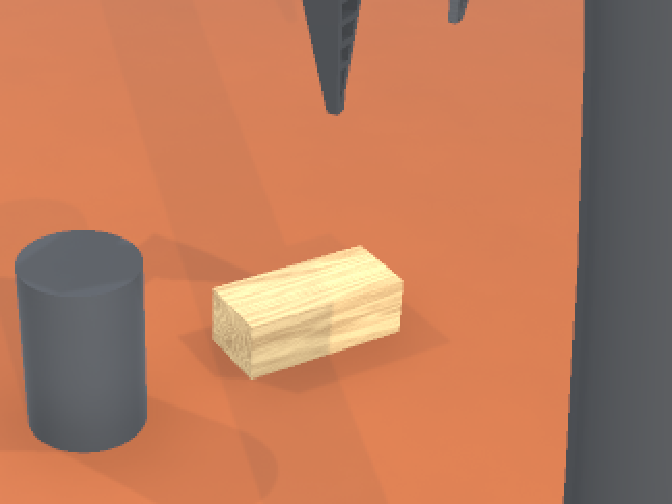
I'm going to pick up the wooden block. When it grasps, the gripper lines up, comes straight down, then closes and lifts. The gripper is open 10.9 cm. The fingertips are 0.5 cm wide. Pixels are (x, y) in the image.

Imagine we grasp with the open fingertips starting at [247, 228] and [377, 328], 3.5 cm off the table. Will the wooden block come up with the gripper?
No.
